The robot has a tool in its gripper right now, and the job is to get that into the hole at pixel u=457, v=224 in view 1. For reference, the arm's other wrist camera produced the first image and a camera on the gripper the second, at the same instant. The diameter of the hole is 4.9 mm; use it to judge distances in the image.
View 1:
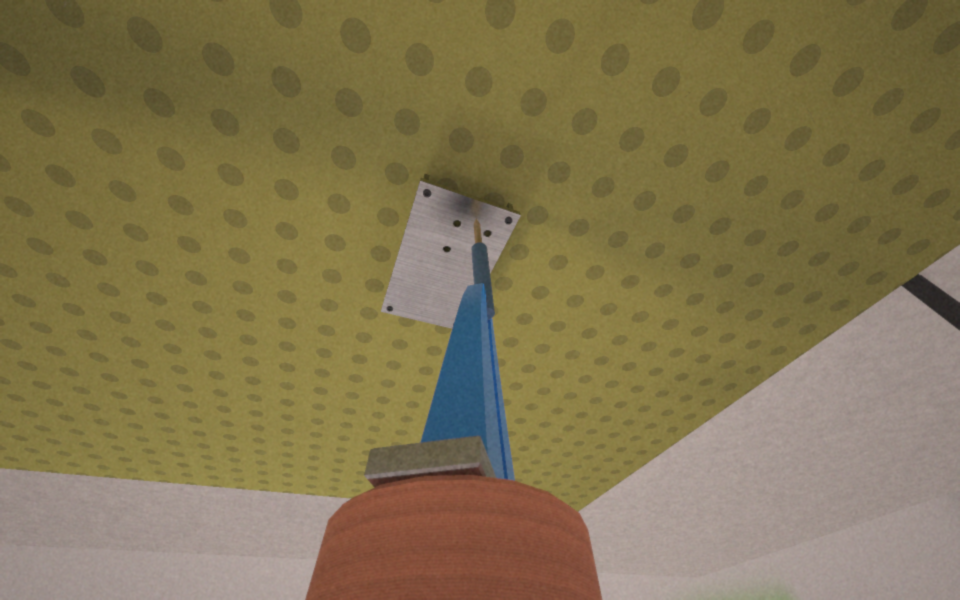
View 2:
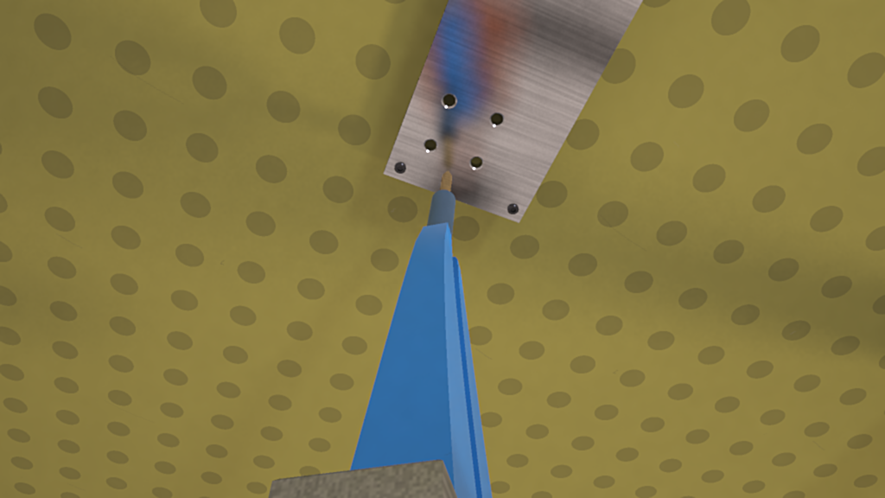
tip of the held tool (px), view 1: (476, 218)
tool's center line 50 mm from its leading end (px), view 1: (481, 276)
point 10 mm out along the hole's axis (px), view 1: (456, 233)
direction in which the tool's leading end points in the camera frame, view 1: [-0.06, -0.73, 0.68]
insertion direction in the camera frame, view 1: [-0.03, -0.68, 0.73]
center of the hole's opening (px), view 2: (476, 163)
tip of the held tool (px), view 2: (447, 171)
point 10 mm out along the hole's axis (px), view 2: (476, 174)
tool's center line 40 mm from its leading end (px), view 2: (441, 215)
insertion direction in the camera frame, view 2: [0.03, -0.57, 0.82]
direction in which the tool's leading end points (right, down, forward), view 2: [0.06, -0.50, 0.86]
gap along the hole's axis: 0.2 mm
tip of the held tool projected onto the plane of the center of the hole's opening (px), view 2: (447, 171)
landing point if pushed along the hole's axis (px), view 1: (476, 218)
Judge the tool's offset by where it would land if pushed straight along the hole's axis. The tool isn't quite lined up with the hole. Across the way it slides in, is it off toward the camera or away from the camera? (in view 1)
toward
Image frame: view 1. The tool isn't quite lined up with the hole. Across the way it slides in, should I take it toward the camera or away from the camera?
away
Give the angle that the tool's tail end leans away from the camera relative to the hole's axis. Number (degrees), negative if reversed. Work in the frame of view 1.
4
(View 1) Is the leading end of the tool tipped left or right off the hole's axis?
left
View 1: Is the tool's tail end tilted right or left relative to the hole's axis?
right
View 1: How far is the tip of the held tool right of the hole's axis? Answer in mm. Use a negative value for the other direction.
11.5
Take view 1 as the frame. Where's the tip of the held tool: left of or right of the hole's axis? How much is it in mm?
right, 11.5 mm
